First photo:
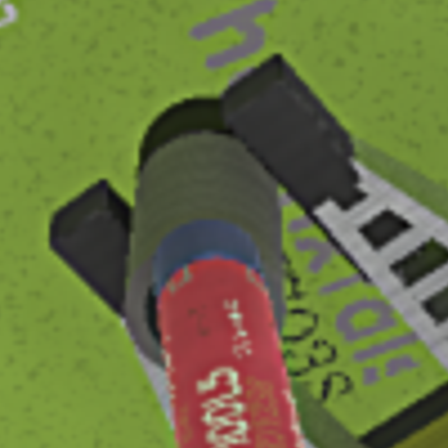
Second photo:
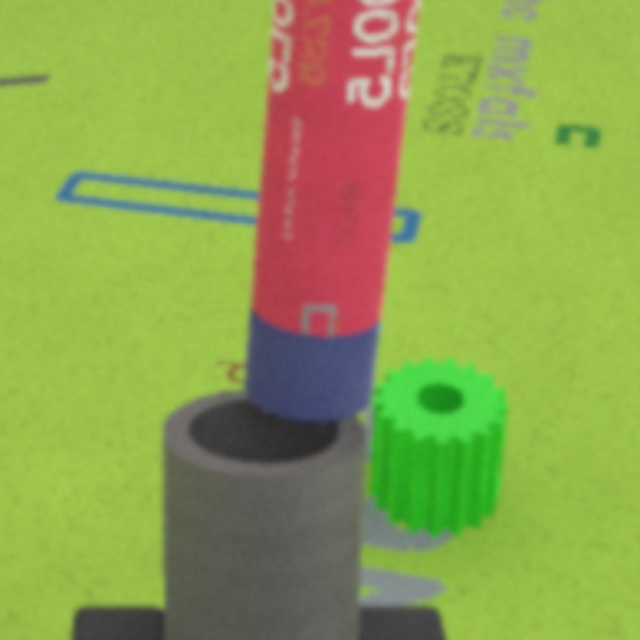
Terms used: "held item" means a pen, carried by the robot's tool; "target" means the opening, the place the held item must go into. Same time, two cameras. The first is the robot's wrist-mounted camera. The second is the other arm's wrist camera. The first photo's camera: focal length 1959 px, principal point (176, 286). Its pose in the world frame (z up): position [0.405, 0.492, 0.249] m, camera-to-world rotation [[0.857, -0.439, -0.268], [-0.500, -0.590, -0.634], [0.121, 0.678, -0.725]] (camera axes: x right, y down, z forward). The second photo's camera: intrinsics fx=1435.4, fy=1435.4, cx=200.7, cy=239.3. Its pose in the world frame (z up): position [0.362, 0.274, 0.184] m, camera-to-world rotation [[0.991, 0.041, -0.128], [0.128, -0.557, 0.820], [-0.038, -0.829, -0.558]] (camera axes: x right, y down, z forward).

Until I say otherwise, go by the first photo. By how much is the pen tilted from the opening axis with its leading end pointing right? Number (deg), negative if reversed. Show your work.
Leading end at (205, 261)
20 mm back along its center line: (225, 371)
If it were straight, that would be at (202, 364)
The difference has a component of 23.5 px right
At about 10.92 px/mm, that's 23.5 / 10.92 = 2.2 mm
Its tail end leans asin(2.2 / 20) = 6° that way, so its leading end points left
=> -6
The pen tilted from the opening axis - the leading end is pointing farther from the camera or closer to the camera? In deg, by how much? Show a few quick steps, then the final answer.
If it were straight, the pen would be seen about 28° from end-on
It's seen about 31° from end-on
Its tail end leans 31 - 28 = 3° farther from the camera, so its leading end points closer to the camera
=> 3 degrees closer
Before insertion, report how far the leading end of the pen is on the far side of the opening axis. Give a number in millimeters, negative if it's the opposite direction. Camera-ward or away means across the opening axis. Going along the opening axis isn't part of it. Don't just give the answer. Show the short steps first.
The first photo: leading end at (205, 261), opening at (204, 310)
The second photo: leading end at (306, 398), opening at (263, 429)
Let g be the gap along the axis, d the offset away from the first photo's camera, and s the offset to the right in the first photo
s ≈ -0.1 mm
In the first photo it looks -5.0 mm out along the axis: 0.49 g + 0.87 d = -5.0
In the second photo it looks 2.7 mm out along the axis: 0.9 g - 0.34 d - 0.25 s = 2.7
Solving: g = 0.7 mm, d = -6.1 mm
=> -6.1
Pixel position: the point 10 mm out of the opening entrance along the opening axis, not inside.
(203, 361)
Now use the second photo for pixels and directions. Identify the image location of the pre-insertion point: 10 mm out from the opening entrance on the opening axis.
(265, 314)
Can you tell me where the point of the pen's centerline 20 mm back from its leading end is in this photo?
(328, 177)
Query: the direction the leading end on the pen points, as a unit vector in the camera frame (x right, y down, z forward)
[-0.06, 0.92, 0.39]
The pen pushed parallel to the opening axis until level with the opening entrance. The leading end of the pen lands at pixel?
(306, 405)
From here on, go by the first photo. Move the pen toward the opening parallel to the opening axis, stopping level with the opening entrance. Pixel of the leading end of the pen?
(205, 258)
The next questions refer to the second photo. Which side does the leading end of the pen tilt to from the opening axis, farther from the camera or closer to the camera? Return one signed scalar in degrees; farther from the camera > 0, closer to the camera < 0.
5
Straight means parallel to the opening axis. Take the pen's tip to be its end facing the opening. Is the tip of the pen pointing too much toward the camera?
No
